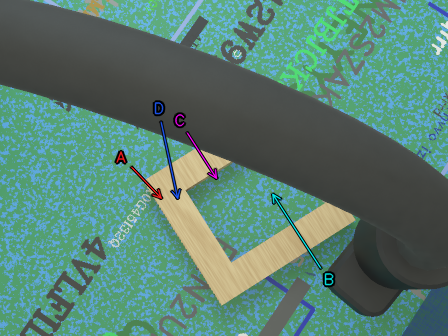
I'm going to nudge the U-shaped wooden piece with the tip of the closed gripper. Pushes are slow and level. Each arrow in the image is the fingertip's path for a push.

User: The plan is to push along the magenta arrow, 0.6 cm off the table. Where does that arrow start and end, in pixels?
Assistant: From [187, 132] to [216, 178]

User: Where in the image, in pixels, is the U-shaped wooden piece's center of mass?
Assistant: [237, 208]

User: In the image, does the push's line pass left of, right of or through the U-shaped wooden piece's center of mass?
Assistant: Through it

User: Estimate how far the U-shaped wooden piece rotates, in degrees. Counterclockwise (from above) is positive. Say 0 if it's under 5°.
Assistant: 0
